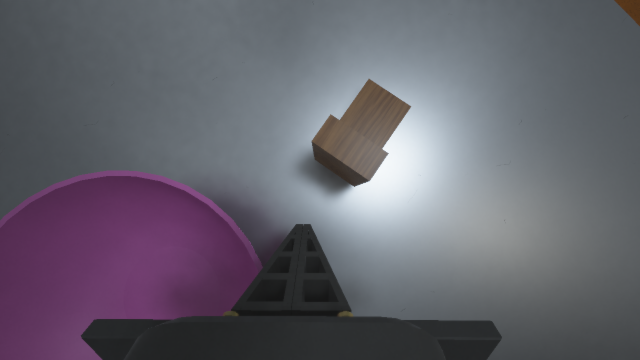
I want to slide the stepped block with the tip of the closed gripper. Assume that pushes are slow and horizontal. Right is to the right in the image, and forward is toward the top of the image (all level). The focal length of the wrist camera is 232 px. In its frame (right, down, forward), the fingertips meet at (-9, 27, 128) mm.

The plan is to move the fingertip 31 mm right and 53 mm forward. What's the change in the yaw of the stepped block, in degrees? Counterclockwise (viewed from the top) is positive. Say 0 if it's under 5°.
0

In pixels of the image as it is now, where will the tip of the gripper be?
(359, 135)

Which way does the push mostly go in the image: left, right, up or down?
up

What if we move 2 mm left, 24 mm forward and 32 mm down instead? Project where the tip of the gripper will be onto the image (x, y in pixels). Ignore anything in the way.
(305, 188)
